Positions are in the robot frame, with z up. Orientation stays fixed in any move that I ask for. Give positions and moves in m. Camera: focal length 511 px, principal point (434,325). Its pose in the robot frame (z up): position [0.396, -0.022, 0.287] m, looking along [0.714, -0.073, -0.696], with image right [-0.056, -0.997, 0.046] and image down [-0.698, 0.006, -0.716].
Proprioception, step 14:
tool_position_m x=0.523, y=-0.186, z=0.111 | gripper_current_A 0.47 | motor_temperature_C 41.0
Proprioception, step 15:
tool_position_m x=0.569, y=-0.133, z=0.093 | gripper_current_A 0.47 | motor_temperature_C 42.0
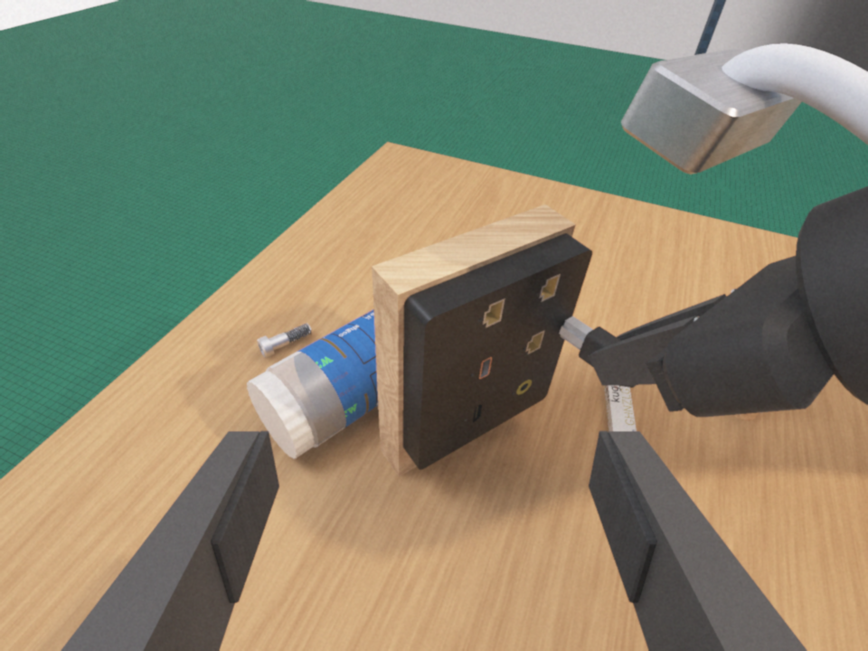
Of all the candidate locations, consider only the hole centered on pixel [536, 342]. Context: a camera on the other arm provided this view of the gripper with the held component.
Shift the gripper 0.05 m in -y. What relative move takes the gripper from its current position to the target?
x=0.000, y=-0.050, z=0.000

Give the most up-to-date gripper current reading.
0.47 A
